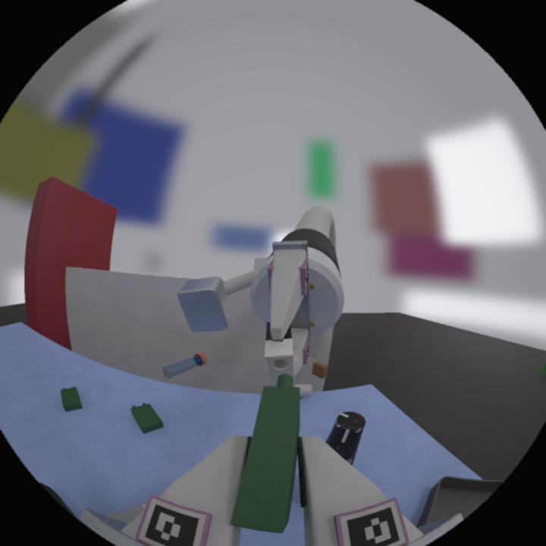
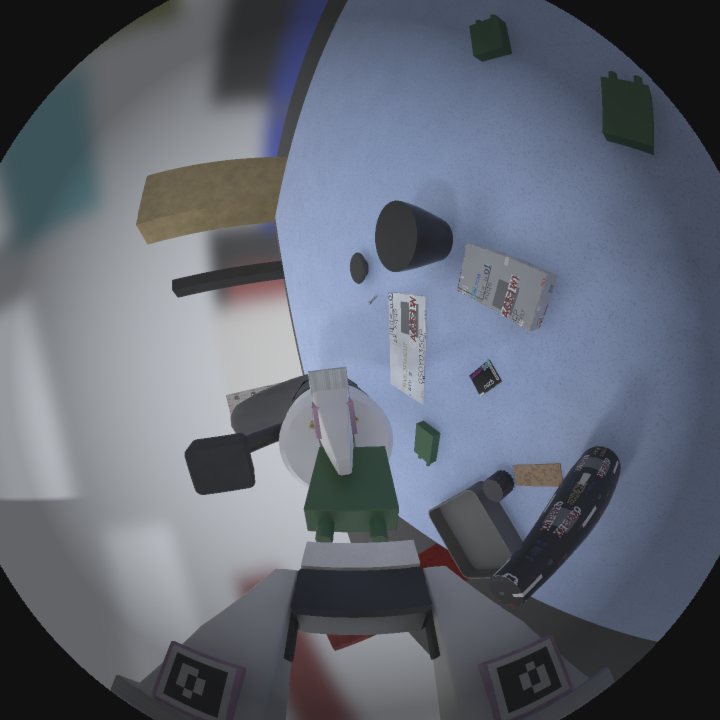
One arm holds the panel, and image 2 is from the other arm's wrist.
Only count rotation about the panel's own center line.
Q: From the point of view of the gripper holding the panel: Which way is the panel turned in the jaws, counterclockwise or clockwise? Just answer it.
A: Counterclockwise
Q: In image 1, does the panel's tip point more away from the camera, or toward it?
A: Away
